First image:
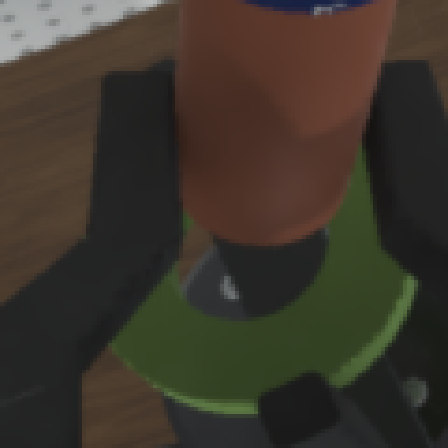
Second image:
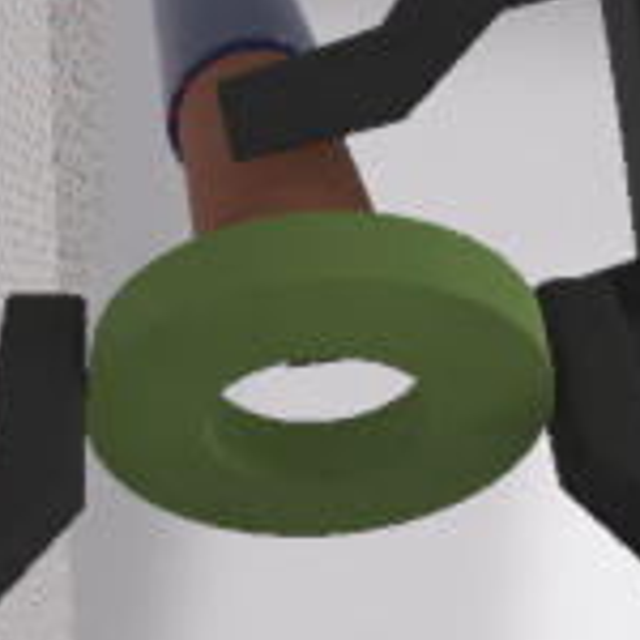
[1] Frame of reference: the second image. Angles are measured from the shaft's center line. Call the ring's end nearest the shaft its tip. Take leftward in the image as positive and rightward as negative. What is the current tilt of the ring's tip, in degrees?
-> -10°

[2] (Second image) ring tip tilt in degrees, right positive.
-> 10

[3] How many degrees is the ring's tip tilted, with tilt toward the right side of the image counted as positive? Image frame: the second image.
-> 10°

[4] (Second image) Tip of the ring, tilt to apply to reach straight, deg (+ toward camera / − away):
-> -17°

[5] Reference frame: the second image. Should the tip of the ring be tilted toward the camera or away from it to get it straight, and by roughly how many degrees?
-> Away from the camera, 17°
